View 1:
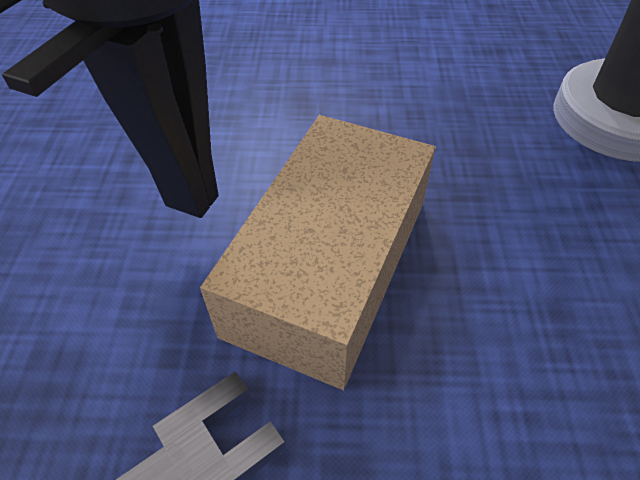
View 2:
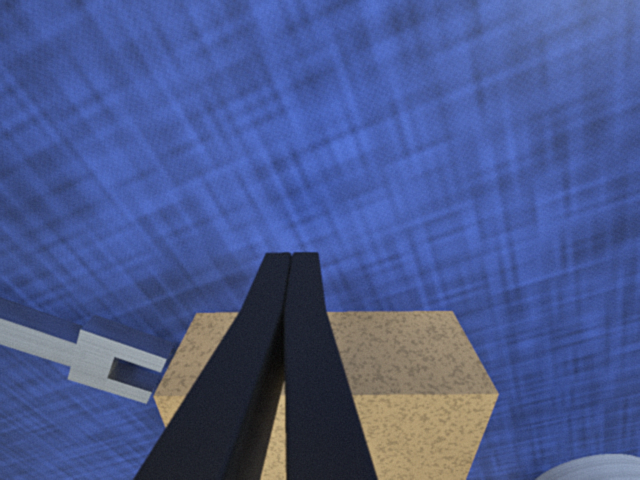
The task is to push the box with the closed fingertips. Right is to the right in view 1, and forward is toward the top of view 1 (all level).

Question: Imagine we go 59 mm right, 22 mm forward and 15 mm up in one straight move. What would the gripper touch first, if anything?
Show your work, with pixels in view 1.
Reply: Path of the gripper's tip: (192, 200) to (302, 150)
Height above the table: 31 mm to 46 mm
After 43 mm, a finger hits the box at (284, 164).
Answer: The box
